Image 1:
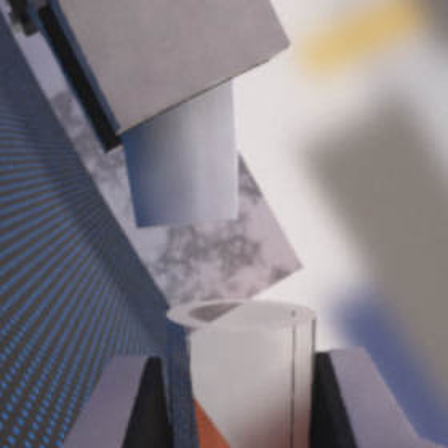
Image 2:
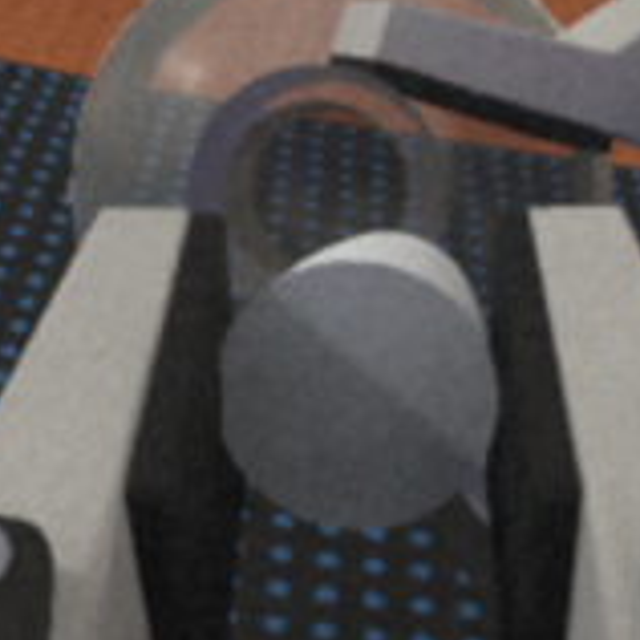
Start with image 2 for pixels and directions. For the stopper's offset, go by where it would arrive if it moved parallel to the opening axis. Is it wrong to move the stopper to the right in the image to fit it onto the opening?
Yes

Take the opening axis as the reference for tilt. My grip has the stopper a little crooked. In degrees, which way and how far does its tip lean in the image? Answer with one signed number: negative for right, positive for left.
-4°

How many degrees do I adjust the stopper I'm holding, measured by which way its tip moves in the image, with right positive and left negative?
-4°

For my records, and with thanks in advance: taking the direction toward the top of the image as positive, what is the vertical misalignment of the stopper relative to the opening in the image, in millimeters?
-9.5 mm

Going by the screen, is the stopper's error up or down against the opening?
The error is down on the screen.

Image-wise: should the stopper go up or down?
Up

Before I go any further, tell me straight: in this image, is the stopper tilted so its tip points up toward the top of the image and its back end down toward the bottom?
Yes
